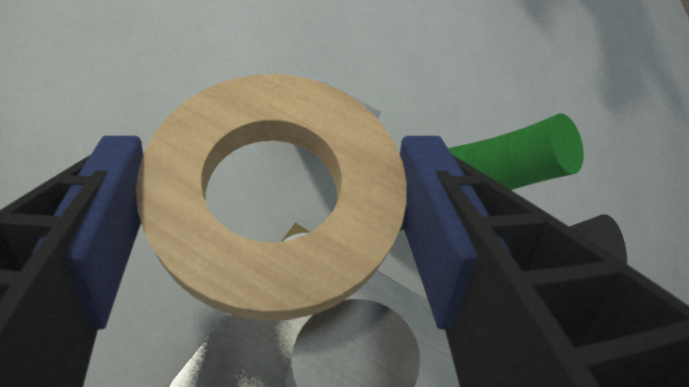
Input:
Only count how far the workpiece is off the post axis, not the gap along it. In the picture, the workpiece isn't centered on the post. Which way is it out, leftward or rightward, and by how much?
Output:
Leftward, 22 mm
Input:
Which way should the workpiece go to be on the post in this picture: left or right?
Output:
right
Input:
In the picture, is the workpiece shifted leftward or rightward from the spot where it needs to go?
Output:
It's shifted leftward.
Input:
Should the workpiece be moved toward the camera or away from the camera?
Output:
toward the camera
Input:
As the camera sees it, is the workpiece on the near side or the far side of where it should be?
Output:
the far side
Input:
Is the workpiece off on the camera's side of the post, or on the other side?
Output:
the other side
